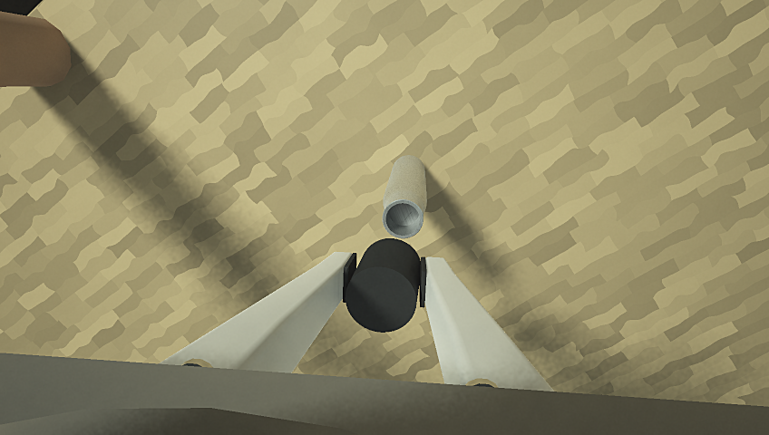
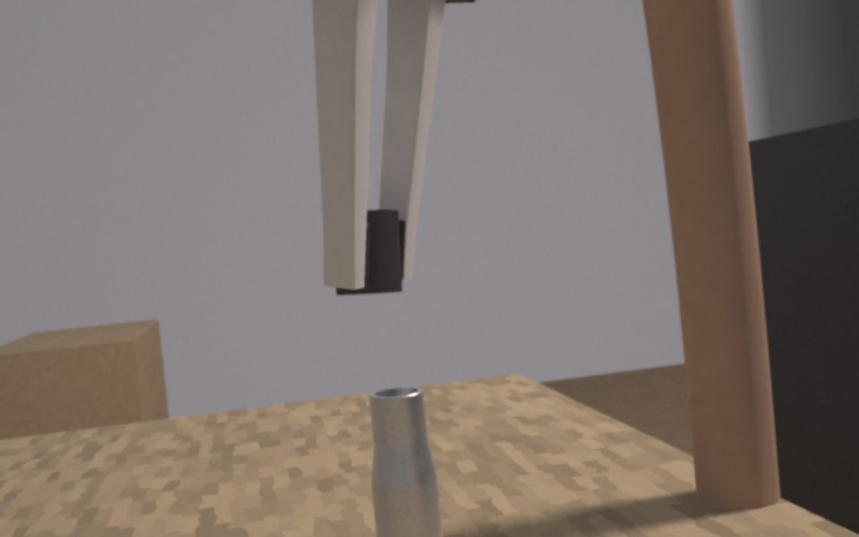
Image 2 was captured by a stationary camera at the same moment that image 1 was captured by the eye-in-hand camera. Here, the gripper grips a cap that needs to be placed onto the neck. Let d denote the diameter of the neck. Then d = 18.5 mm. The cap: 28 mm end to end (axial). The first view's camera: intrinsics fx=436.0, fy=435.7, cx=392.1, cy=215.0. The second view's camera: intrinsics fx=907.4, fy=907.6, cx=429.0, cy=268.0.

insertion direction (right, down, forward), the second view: [0.09, 0.99, 0.04]
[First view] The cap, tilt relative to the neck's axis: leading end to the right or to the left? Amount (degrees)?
3.5° right
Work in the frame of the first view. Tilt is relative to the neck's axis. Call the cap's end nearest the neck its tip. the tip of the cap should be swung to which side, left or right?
left
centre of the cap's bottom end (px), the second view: (369, 293)
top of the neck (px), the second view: (395, 392)
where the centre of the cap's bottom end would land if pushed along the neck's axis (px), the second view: (379, 390)
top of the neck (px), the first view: (402, 219)
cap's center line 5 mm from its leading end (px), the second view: (368, 278)
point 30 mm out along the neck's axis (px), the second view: (387, 304)
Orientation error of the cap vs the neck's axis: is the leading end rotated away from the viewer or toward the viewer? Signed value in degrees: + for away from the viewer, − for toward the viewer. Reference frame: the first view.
0.6
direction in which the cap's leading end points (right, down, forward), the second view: [0.05, 1.00, 0.00]
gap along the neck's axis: 33.9 mm
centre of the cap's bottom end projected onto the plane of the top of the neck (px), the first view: (395, 236)
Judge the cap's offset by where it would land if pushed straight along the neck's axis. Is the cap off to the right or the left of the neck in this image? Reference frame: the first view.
The left
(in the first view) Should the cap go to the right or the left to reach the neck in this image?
The right
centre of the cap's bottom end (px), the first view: (391, 266)
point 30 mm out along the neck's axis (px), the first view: (399, 243)
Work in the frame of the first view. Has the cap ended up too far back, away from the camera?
Yes
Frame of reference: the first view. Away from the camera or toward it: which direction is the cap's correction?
Toward the camera.
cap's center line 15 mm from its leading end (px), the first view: (386, 283)
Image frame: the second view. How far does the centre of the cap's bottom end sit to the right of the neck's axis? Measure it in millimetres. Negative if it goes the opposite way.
-5.7
